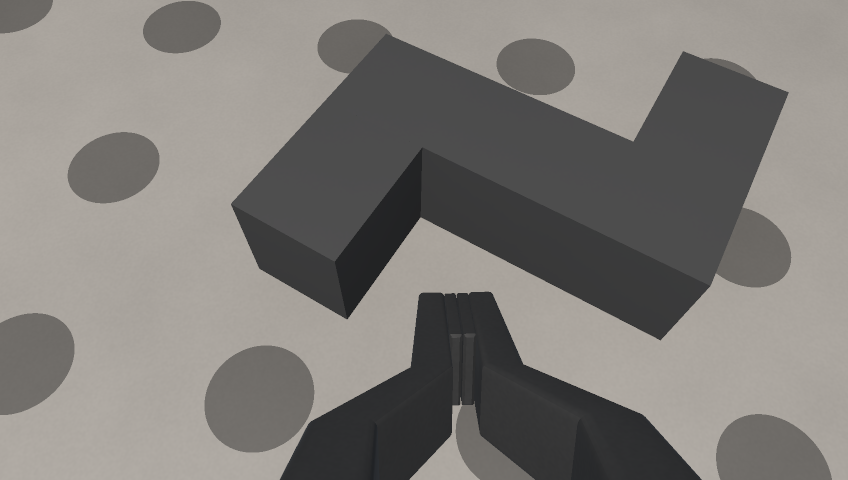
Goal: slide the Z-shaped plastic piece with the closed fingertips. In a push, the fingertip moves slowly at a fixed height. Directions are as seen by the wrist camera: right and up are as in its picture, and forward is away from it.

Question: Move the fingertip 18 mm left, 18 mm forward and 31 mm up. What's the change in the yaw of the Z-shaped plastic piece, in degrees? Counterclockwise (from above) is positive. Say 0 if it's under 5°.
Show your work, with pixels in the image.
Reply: The push goes from (455, 325) to (374, 186).
In the image, it goes mostly up.
The center of mass is at (519, 182). Projected to the push's height, it's at (516, 193).
The push's line passes left of the center of mass.
Pushing up, left of the center of mass, turns it clockwise.
Answer: -18
